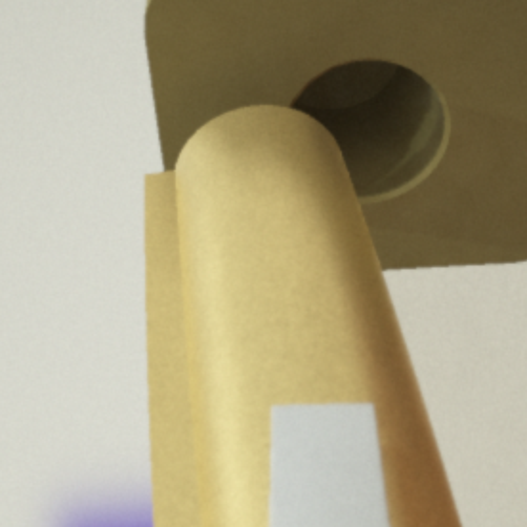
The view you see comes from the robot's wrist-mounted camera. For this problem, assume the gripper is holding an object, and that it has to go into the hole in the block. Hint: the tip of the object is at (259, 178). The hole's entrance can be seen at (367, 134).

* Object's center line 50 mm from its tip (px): (296, 366)
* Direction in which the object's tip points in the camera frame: [-0.14, -0.80, 0.58]
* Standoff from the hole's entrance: 11.9 mm
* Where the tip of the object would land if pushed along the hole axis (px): (255, 148)

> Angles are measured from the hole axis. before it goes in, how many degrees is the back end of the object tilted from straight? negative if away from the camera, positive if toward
-2°

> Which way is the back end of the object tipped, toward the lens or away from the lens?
Away from the lens

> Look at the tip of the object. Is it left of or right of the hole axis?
Left

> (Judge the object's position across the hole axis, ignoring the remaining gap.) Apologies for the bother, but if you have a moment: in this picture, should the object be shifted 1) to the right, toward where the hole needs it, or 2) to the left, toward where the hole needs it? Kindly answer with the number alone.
1

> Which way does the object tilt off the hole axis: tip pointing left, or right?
Left

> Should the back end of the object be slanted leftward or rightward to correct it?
It should be slanted leftward.
